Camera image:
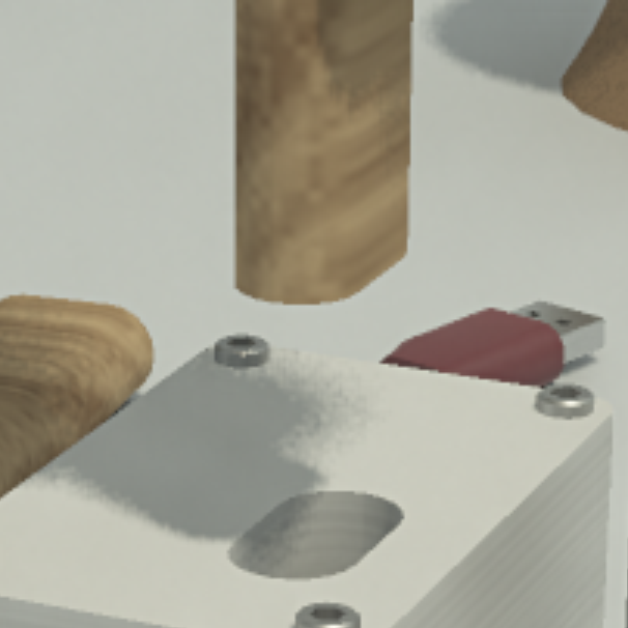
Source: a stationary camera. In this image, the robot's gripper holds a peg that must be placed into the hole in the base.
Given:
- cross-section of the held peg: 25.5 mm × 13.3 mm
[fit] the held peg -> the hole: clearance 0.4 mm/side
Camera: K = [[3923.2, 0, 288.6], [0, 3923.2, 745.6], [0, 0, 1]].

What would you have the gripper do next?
It's lined up and straight, so guide it straight in.

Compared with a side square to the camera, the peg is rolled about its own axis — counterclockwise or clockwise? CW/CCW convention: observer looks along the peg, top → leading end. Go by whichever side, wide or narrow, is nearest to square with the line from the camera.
clockwise
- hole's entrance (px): (316, 533)
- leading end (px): (321, 266)
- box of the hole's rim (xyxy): [228, 491, 402, 579]
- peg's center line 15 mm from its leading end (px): (323, 127)
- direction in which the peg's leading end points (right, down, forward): [-0.01, 0.90, 0.43]
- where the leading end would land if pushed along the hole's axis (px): (318, 535)
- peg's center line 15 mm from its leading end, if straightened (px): (323, 127)
